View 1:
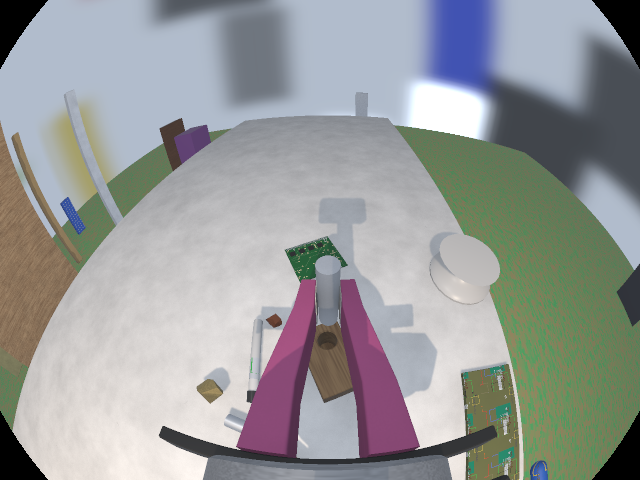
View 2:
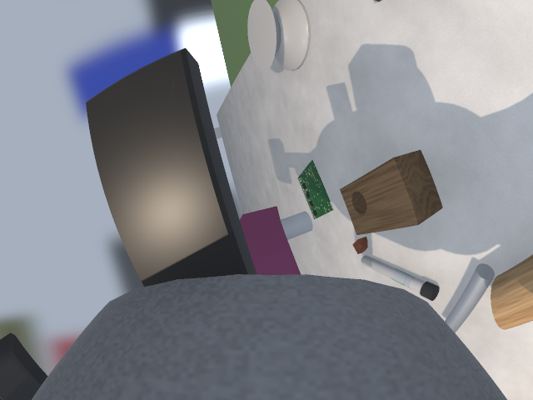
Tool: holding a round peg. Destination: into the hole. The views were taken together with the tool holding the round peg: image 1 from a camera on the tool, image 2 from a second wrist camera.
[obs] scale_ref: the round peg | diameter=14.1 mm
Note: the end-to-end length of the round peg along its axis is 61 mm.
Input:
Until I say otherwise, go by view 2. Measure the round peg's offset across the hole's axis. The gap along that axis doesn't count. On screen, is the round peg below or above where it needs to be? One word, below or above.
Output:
above

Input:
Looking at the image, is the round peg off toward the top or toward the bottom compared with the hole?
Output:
It's off toward the top of the image.
